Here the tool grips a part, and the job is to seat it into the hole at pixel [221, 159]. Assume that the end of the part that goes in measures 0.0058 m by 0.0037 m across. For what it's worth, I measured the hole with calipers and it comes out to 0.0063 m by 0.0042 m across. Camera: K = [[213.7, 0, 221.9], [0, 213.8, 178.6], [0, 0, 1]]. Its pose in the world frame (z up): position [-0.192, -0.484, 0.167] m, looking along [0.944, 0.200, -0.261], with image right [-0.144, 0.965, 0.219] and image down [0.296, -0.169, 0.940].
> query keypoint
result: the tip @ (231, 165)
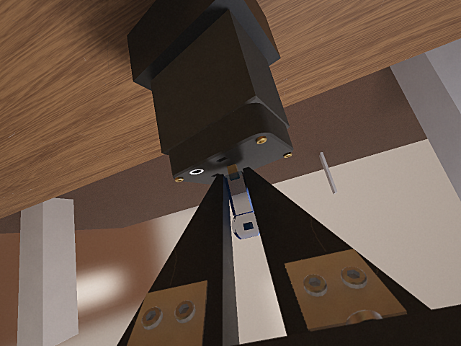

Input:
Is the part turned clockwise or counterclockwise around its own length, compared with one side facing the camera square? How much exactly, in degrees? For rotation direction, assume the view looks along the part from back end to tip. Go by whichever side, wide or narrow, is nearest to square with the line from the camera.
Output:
Can't tell exactly from this view: somewhere between 31 degrees clockwise and 20 degrees counterclockwise. I'd look again from closer, or from another side.
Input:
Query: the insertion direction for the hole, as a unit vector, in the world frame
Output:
[0.00, 0.00, -1.00]
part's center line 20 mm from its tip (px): (239, 196)
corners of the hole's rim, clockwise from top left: (215, 161), (224, 157), (228, 158), (219, 162)
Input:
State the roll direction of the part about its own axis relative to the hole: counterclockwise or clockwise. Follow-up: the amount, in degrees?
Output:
Unclear from this view: somewhere between 46 degrees clockwise and 6 degrees counterclockwise. A closer look or another angle would help.
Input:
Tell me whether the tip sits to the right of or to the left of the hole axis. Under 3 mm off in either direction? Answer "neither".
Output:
right
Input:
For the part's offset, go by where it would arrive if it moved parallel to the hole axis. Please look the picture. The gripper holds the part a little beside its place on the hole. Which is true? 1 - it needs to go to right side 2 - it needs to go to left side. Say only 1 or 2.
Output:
2
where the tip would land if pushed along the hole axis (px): (231, 164)
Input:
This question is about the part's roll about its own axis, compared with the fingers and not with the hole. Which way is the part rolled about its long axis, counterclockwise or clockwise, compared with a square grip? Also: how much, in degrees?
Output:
Hard to tell from this view: probably between 6 degrees clockwise and 45 degrees counterclockwise. I'd look again from closer, or from another side.
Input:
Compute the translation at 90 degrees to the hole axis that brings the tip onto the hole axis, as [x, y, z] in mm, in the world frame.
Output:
[-10.5, -7.8, 0.0]
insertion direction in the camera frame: [-0.22, -0.94, 0.26]
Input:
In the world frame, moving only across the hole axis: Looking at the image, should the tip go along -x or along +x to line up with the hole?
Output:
-x
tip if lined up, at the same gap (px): (222, 161)
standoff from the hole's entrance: 0.0013 m
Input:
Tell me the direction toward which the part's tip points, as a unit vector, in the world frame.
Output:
[0.00, 0.00, -1.00]
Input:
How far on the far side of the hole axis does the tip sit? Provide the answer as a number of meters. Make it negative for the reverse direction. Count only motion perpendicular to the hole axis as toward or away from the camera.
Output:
0.0121
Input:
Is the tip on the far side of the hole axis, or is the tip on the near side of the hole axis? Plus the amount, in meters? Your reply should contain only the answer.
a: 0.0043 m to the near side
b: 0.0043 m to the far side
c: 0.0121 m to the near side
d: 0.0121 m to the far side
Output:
d
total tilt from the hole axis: 0 degrees
